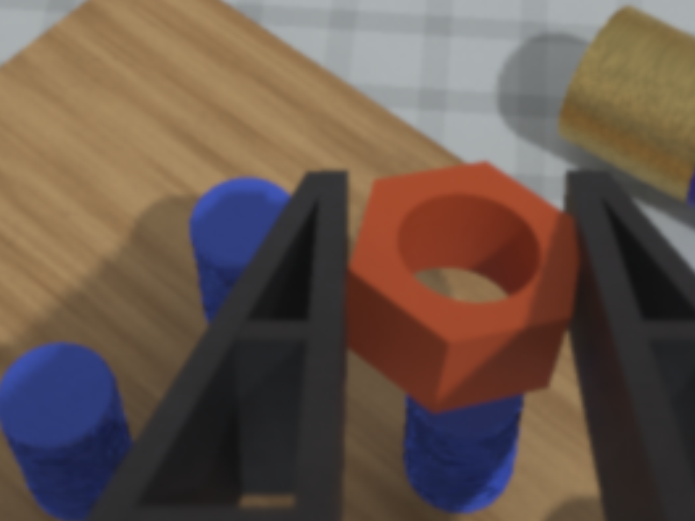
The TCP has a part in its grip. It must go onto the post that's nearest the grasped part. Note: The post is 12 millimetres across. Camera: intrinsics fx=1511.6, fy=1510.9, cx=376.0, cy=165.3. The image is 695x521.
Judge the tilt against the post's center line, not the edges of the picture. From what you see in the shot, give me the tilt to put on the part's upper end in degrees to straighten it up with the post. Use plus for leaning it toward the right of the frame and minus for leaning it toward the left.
-5.3°
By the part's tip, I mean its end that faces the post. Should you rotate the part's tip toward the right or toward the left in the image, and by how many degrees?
Toward the right, 5.3°
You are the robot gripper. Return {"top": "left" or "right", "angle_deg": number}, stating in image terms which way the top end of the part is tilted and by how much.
{"top": "right", "angle_deg": 5.3}
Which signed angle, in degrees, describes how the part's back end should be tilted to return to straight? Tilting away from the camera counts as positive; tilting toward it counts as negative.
-9.4°
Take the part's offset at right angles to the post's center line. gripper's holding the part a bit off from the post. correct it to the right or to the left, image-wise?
to the right
